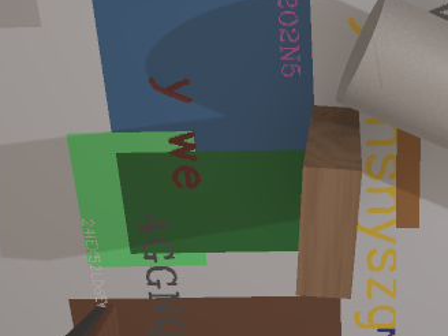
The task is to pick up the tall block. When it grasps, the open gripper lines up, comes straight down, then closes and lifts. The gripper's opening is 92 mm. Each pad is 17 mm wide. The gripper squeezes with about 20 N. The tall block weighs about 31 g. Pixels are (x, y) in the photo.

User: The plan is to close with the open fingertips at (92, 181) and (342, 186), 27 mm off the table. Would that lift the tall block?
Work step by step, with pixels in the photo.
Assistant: Way in: a finger hits the tall block at (343, 210).
Answer: No
